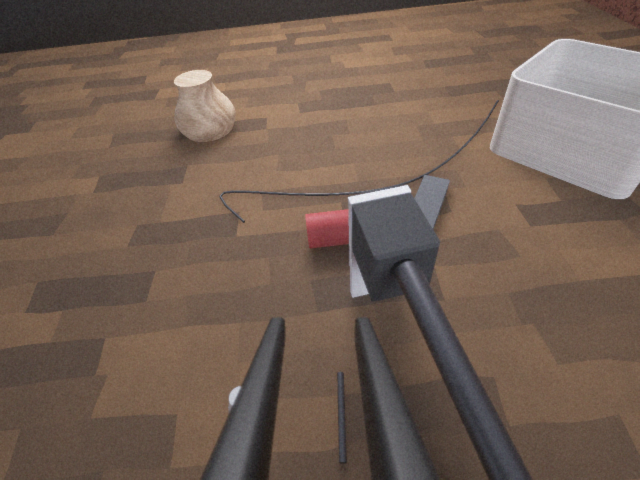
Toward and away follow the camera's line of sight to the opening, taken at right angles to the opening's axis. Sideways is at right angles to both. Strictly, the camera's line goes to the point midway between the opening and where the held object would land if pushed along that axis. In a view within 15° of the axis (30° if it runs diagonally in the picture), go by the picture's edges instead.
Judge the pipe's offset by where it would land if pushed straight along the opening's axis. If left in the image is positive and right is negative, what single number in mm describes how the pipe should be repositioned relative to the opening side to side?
+1.5 mm
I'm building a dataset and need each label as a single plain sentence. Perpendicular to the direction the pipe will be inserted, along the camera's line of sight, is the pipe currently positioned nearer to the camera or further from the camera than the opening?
It is positioned nearer to the camera.
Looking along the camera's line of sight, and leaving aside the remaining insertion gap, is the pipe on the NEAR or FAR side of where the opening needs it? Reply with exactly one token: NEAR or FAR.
NEAR
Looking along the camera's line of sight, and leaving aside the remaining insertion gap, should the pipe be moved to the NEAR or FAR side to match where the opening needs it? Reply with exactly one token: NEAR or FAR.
FAR
